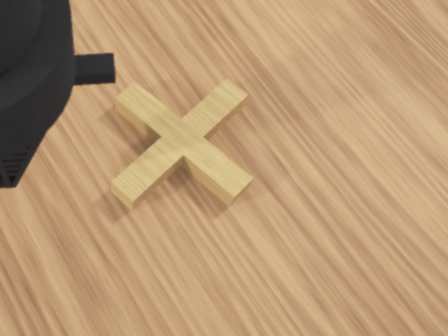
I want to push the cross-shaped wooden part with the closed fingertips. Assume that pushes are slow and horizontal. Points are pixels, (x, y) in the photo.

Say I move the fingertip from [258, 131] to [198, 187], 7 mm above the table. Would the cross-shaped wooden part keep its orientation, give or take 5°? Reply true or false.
false
